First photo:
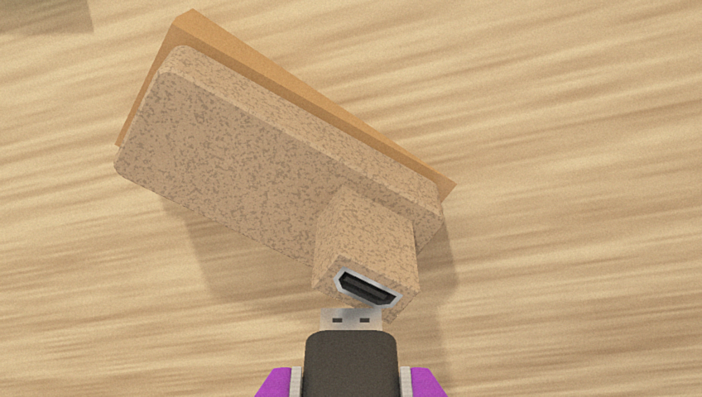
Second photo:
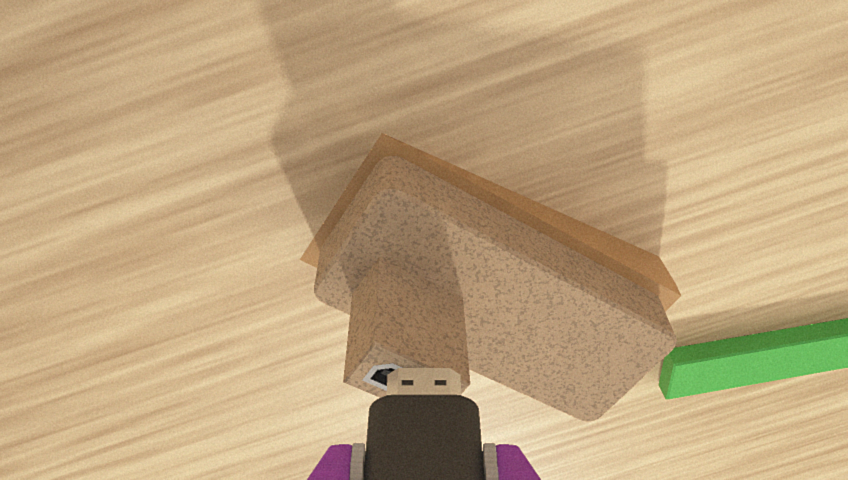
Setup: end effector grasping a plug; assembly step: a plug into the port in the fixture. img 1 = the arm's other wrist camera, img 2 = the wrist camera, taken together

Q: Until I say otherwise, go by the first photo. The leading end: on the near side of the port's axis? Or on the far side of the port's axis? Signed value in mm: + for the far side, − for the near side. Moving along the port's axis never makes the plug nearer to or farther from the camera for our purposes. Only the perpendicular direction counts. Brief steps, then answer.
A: The first photo: leading end at x=351, y=314, port at x=365, y=290
The second photo: leading end at x=423, y=375, port at x=406, y=384
Let g be the gap along the axis, d the offset away from the first photo's camera, and s the offset to the right in the first photo
s ≈ -3.4 mm
In the first photo it looks 5.5 mm out along the axis: 0.66 g + 0.75 d + 0.01 s = 5.5
In the second photo it looks -1.7 mm out along the axis: 0.7 g - 0.71 d + 0.01 s = -1.7
Solving: g = 2.7 mm, d = 5.0 mm
Final answer: 5.0

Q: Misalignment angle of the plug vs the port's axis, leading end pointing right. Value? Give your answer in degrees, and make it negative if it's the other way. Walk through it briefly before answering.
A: Leading end at x=351, y=314
20 mm back along its center line: x=351, y=382
If it were straight, that would be at x=349, y=381
The difference has a component of 1.2 px right
At about 4.8 px/mm, that's 1.2 / 4.8 = 0.2 mm
Its back end leans asin(0.2 / 20) = 1° that way, so its leading end points left
Final answer: -1

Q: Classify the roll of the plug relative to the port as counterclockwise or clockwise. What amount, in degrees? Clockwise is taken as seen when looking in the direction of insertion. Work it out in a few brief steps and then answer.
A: Across its leading end, its midline runs from x=321, y=314 to x=380, y=314
Matched to the port, that would run from x=325, y=302 to x=376, y=325
So it's rolled about 32° counterclockwise
Final answer: Counterclockwise, 32°
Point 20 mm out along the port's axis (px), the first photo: x=366, y=354
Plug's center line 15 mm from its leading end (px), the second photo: x=423, y=434
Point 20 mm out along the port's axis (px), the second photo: x=406, y=465
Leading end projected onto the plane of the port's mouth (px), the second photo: x=423, y=365
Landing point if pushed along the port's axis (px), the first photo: x=351, y=306
